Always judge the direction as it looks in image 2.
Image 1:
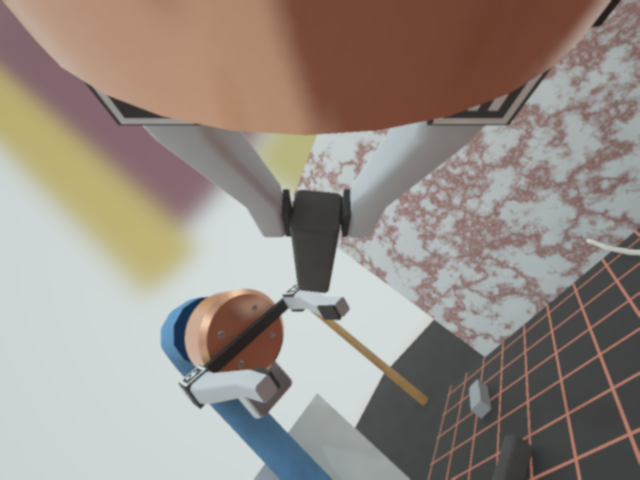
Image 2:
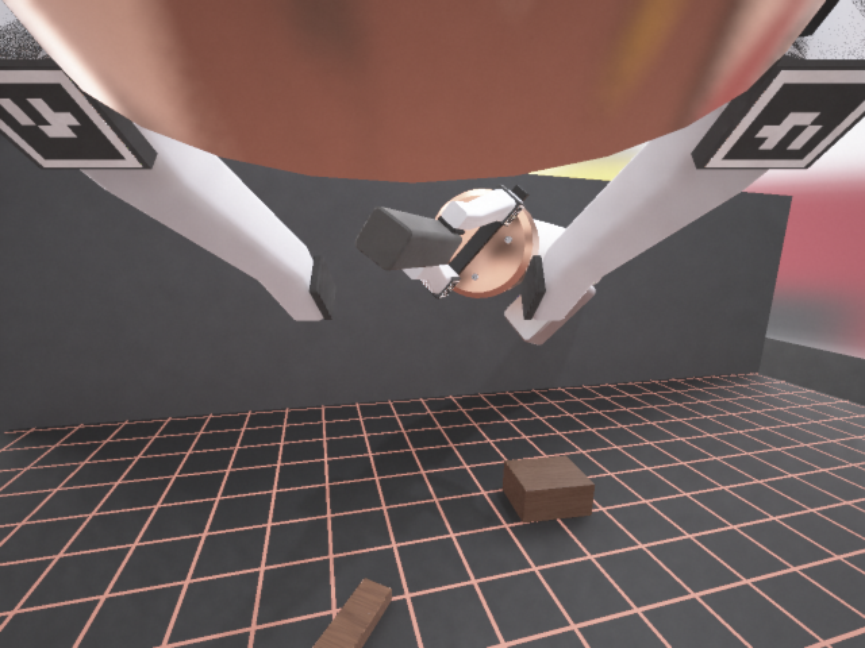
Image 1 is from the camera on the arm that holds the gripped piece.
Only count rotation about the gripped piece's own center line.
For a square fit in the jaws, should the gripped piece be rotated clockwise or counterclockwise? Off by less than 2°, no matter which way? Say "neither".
clockwise
